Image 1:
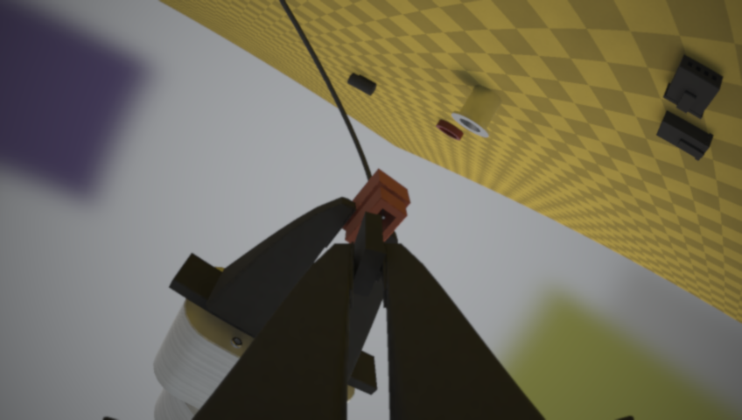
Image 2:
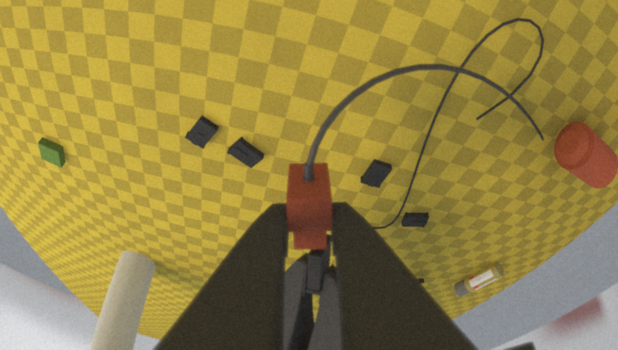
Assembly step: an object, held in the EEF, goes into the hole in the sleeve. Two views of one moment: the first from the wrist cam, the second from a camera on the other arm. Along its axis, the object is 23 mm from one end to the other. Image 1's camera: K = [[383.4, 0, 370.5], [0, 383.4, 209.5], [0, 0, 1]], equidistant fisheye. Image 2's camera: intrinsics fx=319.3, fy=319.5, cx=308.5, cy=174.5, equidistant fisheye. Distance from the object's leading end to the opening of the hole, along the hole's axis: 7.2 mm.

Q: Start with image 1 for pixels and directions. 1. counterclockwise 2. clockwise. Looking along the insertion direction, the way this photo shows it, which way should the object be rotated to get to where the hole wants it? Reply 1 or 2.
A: 2

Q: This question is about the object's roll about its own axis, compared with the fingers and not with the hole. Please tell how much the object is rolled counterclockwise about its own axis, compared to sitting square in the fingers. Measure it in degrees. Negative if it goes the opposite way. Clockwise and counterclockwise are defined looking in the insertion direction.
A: -17

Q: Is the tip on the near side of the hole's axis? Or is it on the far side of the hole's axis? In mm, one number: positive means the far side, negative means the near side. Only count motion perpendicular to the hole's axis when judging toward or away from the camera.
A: -3

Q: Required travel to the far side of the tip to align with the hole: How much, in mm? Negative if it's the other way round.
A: 3

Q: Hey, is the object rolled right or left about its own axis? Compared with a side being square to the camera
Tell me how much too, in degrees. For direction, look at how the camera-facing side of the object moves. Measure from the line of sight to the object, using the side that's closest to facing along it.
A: Right, 17 deg

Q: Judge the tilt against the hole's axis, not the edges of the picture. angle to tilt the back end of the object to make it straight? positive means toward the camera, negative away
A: +3°
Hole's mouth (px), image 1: (375, 228)
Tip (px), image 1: (366, 231)
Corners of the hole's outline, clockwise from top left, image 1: (382, 208), (396, 217), (369, 248), (355, 239)
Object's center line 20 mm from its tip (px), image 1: (366, 268)
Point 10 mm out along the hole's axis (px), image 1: (376, 243)
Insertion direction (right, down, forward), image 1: [-0.01, -0.44, 0.90]
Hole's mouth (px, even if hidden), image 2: (309, 231)
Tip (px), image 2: (320, 243)
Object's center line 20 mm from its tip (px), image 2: (318, 277)
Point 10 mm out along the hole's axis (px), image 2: (310, 249)
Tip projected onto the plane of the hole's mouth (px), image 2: (320, 230)
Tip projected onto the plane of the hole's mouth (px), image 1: (366, 221)

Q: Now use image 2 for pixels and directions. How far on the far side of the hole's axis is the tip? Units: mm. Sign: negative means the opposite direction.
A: 0
